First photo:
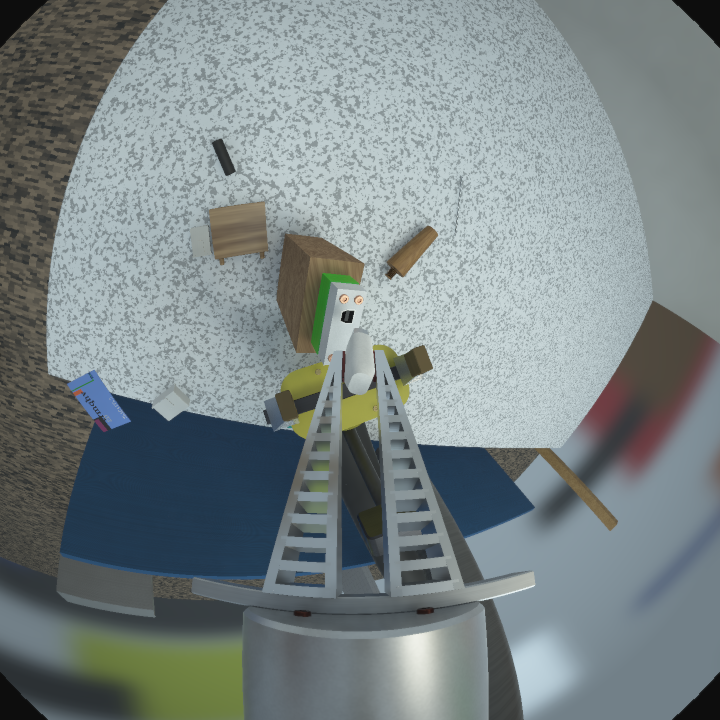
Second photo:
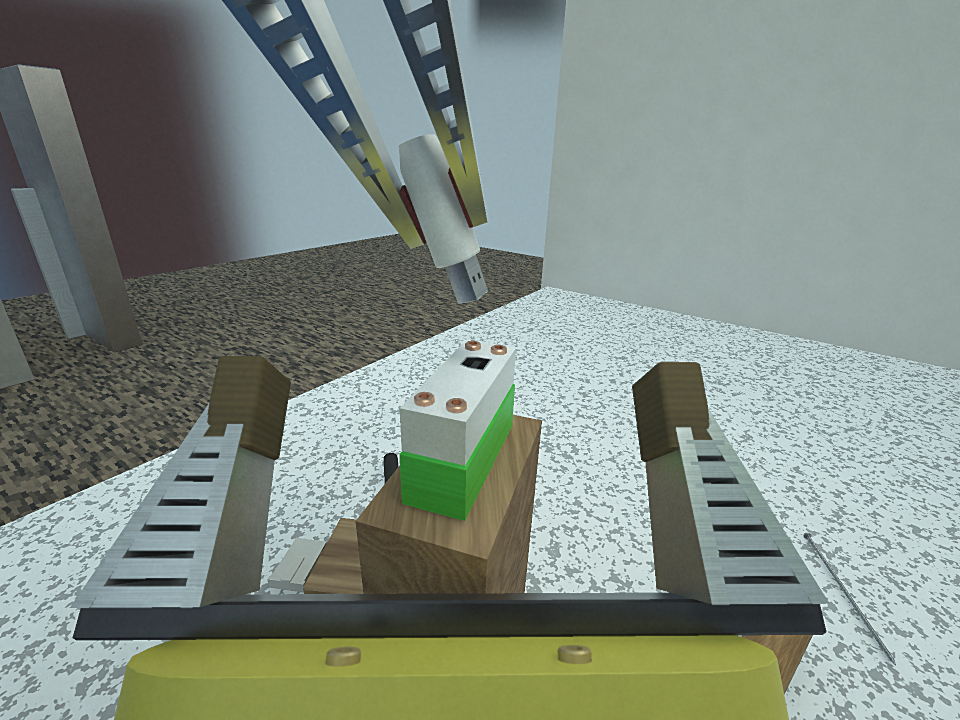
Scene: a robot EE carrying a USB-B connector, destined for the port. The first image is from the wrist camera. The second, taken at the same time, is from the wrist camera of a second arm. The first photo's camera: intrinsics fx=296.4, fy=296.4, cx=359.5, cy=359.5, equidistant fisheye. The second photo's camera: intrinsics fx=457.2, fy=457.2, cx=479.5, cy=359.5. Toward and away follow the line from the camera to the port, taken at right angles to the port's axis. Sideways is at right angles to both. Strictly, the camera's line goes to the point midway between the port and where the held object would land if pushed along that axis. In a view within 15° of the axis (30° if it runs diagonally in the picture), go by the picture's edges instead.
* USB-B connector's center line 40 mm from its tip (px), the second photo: [423, 160]
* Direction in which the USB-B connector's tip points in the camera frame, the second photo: [0.32, 0.89, 0.33]
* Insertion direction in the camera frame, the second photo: [-0.03, 0.91, 0.42]
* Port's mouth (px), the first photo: [347, 316]

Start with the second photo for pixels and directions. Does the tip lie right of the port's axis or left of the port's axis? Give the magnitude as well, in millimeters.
Left, 1 mm

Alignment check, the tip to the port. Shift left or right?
Right

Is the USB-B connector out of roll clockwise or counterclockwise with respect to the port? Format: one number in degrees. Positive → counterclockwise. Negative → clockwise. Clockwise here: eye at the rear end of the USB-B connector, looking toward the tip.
-7
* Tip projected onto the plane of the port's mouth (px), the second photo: [470, 363]
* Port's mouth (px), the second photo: [475, 362]

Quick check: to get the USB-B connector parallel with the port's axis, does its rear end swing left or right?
Right

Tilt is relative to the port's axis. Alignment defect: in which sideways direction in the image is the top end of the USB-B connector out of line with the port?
Left
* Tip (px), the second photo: [472, 298]

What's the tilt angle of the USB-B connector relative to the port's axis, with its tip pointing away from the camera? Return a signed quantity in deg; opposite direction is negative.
-5

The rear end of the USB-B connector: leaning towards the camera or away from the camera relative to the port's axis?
Away
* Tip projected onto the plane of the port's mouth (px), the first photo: [345, 318]
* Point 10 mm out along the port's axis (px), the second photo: [476, 333]
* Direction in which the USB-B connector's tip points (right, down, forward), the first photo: [-0.01, -0.52, 0.85]
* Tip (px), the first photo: [358, 334]
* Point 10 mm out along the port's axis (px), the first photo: [353, 323]
